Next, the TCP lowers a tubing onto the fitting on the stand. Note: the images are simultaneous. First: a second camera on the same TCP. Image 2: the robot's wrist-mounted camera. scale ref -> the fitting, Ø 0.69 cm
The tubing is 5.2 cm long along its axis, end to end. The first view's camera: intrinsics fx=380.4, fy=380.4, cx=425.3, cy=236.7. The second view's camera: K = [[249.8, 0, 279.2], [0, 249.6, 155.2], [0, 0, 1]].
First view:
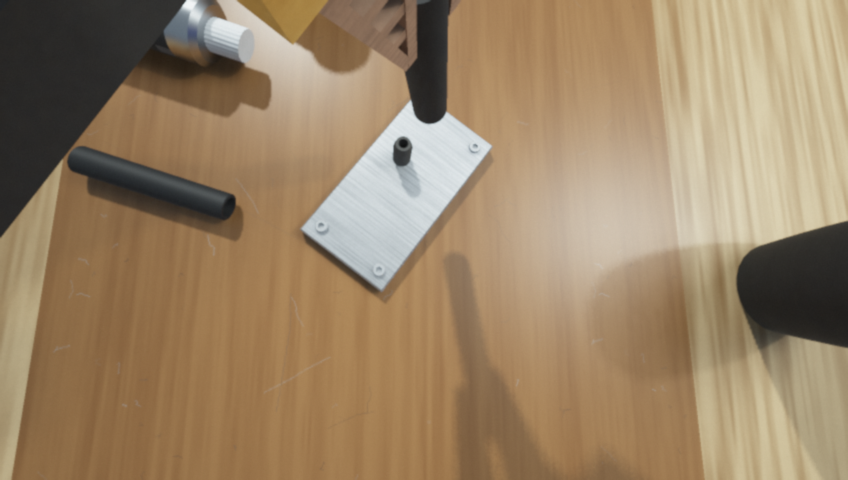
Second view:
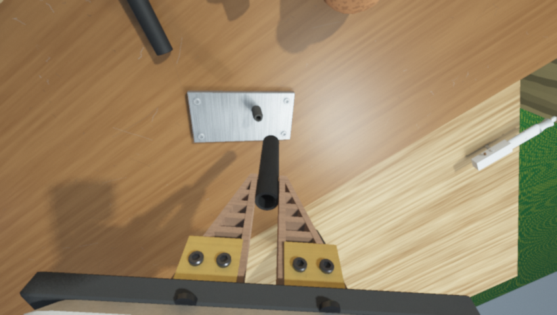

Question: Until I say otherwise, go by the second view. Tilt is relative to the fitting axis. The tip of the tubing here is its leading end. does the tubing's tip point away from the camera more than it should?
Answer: yes

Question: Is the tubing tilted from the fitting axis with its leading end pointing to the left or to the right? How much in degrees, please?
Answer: 9.7° right

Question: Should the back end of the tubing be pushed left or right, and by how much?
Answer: Right, 9.7°

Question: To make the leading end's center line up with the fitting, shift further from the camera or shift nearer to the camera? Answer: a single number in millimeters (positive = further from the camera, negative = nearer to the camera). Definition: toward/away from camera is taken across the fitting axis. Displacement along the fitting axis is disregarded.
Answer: -6
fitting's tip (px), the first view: (403, 143)
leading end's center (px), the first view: (430, 107)
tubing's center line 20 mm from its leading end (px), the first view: (426, 74)
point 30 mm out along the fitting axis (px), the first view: (409, 97)
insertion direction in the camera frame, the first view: [-0.11, 0.16, 0.98]
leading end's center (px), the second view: (271, 142)
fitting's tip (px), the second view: (258, 118)
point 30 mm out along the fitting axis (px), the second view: (264, 141)
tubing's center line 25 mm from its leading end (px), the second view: (269, 165)
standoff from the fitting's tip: 23 mm
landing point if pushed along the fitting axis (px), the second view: (265, 124)
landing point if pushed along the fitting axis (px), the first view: (422, 141)

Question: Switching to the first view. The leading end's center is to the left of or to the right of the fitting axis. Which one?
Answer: right
